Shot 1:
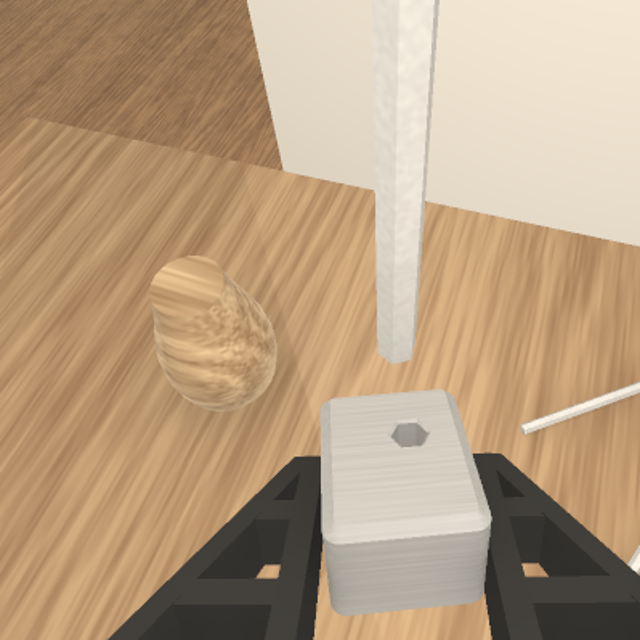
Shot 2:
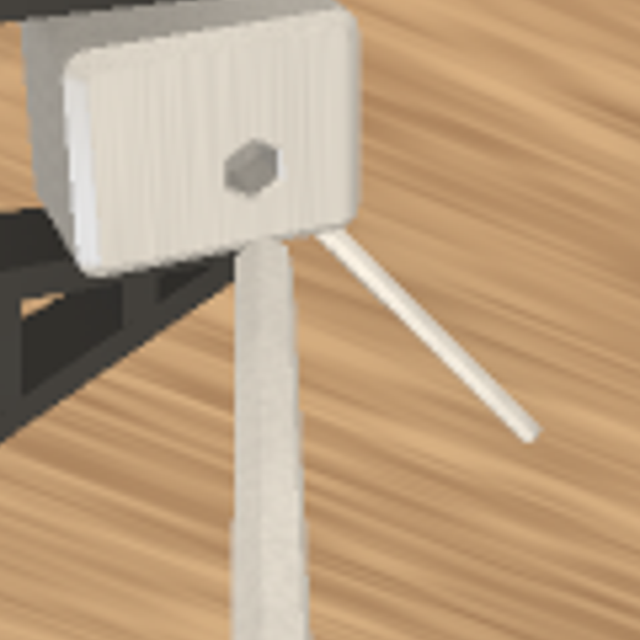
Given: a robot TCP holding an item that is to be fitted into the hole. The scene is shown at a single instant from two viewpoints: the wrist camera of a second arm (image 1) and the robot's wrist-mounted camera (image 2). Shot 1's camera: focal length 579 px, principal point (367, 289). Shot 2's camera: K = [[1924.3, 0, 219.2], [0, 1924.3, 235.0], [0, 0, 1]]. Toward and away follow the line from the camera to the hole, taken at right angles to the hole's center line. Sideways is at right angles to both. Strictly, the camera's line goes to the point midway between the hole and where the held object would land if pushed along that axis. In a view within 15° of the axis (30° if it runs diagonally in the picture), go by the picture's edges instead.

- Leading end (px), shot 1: (396, 349)
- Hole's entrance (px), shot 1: (409, 432)
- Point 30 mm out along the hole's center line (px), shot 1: (408, 235)
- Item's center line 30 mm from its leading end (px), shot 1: (402, 118)
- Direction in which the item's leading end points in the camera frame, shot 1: [0.02, 0.64, 0.77]
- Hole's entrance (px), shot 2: (254, 170)
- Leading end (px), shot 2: (264, 261)
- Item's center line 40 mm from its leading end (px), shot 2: (271, 605)
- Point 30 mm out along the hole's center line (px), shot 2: (400, 345)
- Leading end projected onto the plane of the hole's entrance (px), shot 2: (184, 158)
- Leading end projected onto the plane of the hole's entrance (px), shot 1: (398, 467)
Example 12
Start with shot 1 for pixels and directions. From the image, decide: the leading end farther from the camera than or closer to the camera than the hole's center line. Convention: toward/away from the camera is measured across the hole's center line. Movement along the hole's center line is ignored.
Closer
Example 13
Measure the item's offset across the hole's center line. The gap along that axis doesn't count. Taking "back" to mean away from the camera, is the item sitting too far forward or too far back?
too far forward
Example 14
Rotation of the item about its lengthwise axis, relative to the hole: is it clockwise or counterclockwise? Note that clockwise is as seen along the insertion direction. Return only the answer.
Counterclockwise
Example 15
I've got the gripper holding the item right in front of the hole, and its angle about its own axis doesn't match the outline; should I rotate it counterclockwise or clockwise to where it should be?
Rotate it 11° clockwise.
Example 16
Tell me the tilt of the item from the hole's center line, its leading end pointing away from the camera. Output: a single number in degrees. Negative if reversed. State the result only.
20
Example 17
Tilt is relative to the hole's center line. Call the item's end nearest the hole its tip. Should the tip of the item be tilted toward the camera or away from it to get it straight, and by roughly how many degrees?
Toward the camera, 20°
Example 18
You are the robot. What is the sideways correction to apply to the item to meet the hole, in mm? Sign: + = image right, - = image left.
+1.5 mm
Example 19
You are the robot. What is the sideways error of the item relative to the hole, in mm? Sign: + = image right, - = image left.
-1.5 mm
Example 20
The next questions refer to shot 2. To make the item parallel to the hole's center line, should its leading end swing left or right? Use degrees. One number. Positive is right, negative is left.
-16
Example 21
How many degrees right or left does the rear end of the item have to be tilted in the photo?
16° right.
